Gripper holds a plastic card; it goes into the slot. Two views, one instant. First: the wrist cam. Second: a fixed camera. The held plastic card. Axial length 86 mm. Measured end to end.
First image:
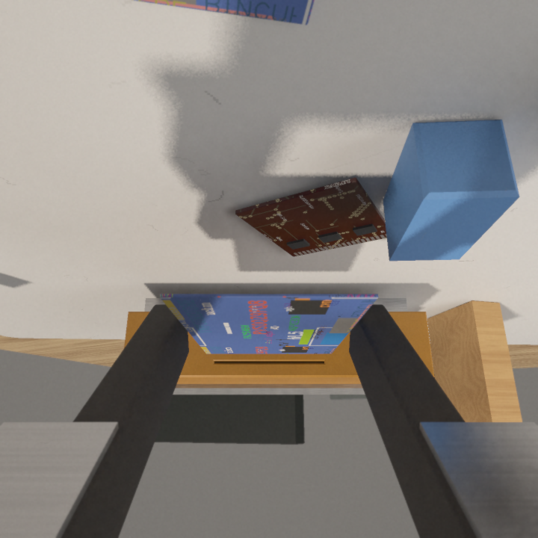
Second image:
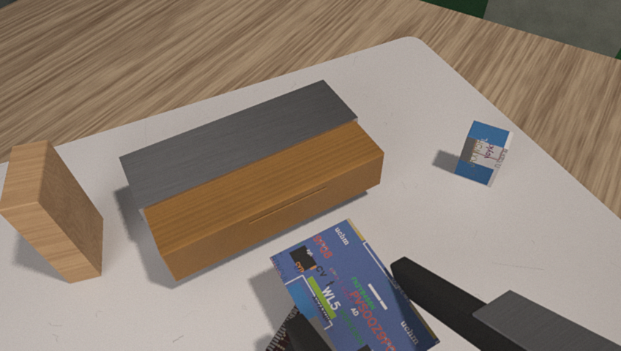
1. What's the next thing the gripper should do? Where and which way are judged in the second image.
It's lined up and straight, so push it straight in.
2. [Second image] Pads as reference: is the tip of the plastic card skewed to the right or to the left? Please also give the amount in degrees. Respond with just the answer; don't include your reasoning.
0°
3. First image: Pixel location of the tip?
[268, 352]
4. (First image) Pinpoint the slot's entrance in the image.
[269, 362]
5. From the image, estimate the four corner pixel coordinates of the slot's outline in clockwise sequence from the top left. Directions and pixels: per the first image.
[216, 360], [322, 360], [322, 363], [215, 363]
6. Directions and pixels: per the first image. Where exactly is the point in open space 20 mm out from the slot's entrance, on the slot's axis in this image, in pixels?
[269, 355]
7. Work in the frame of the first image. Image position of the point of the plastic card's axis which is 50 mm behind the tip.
[268, 327]
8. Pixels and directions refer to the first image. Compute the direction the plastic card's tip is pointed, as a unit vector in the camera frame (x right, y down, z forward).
[0.00, 0.35, 0.94]
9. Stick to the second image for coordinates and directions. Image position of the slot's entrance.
[289, 204]
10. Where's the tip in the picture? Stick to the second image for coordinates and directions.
[310, 237]
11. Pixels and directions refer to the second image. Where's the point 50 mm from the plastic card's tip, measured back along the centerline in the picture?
[356, 307]
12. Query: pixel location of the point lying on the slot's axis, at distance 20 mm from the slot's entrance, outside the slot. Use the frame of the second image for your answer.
[304, 228]
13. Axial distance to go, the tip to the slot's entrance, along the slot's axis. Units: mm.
27.5 mm
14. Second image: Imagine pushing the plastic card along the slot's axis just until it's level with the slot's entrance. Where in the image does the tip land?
[289, 204]
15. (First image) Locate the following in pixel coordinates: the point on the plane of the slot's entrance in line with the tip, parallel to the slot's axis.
[268, 362]
